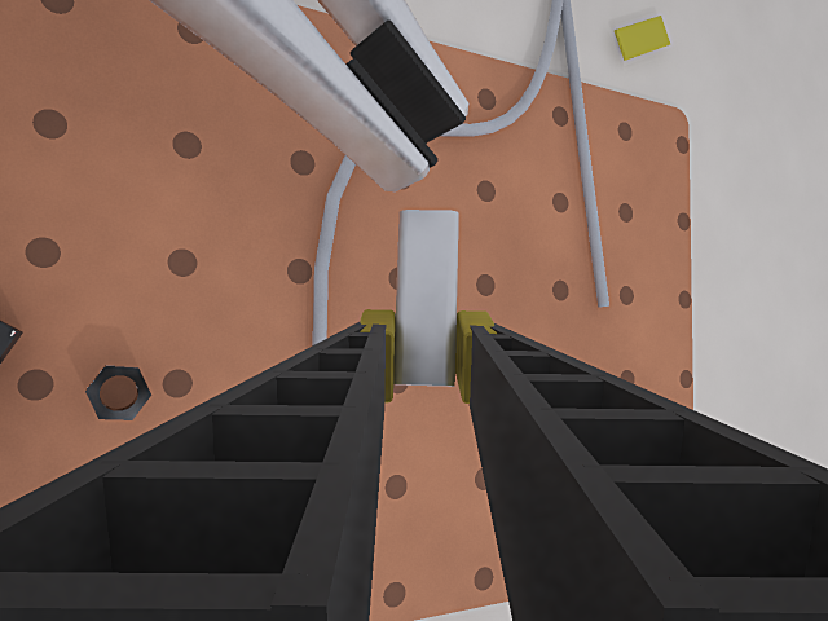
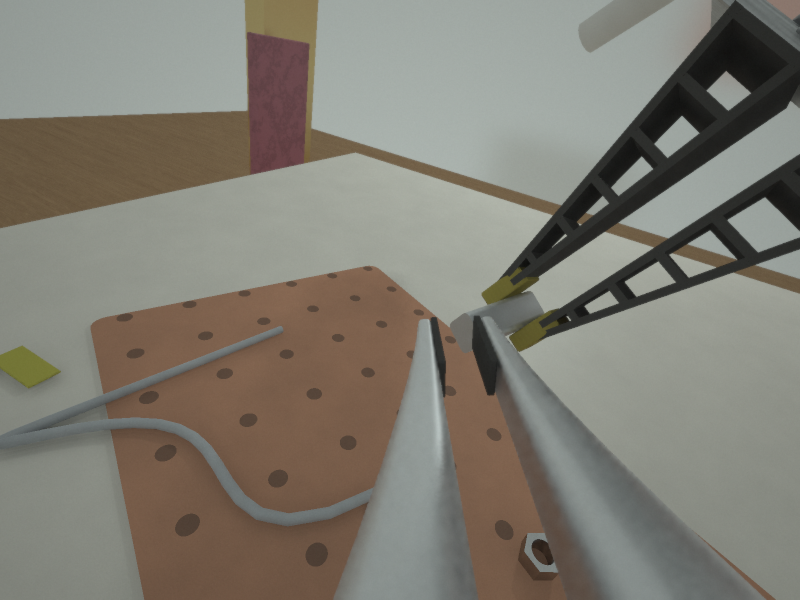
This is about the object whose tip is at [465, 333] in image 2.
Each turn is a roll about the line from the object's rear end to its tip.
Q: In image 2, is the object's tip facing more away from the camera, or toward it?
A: toward

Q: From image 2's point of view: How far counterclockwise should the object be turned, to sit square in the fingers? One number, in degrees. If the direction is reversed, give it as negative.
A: 5

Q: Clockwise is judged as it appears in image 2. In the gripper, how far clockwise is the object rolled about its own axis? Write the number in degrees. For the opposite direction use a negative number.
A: 5
